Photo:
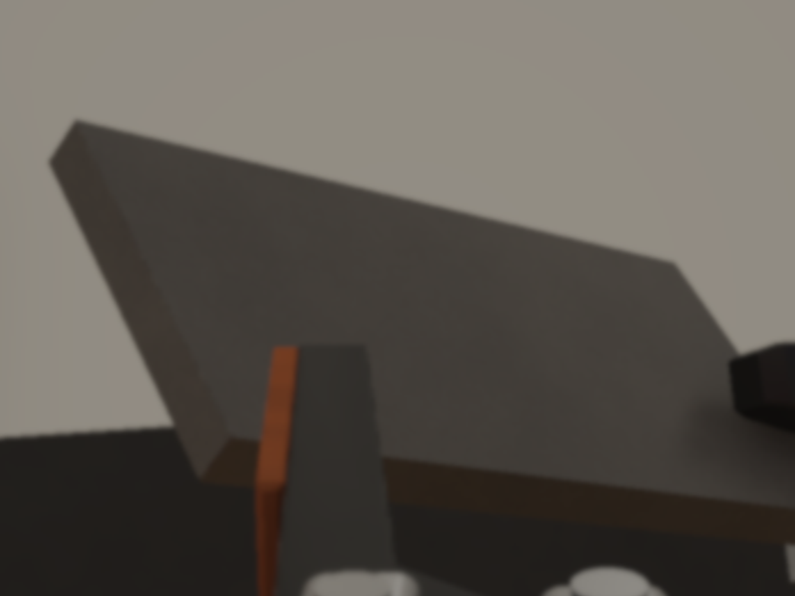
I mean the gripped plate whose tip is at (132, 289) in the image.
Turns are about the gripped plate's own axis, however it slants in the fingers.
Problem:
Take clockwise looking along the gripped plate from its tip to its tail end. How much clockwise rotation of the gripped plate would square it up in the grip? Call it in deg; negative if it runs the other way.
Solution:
30.0
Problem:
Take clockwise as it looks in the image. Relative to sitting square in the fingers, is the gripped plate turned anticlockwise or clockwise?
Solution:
Anticlockwise
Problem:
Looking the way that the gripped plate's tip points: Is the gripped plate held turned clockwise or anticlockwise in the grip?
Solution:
Clockwise
